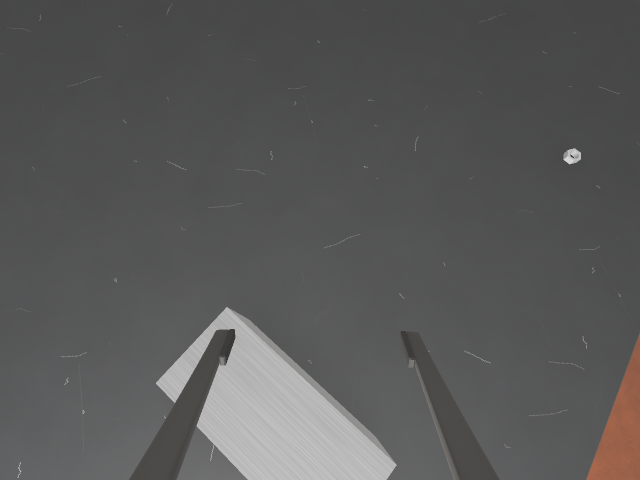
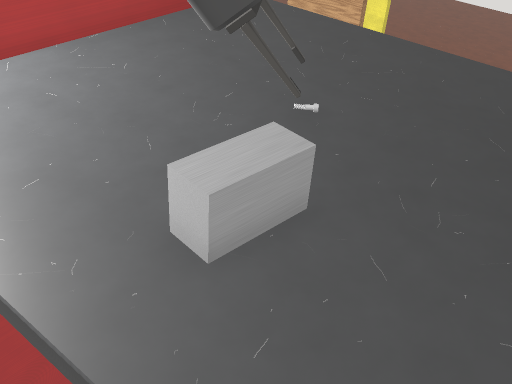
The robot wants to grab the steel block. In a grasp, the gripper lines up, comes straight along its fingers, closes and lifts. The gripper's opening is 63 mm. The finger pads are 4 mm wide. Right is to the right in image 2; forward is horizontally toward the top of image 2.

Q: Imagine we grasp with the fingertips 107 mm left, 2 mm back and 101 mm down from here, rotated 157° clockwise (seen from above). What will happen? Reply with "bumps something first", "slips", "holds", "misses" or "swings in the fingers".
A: slips
